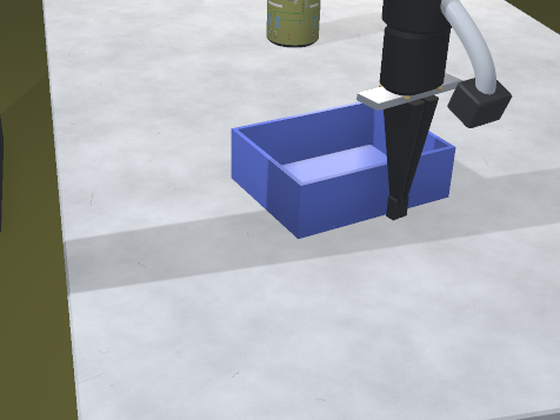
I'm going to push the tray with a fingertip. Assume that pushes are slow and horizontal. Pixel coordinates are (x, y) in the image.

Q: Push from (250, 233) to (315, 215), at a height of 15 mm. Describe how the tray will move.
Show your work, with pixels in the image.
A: In the image, it goes mostly right.
The center of mass is at (339, 170).
The push's line passes below the center of mass.
Pushing right, below the center of mass, turns it counterclockwise.
Answer: It slides, and turns counterclockwise by about 10° (seen from above).
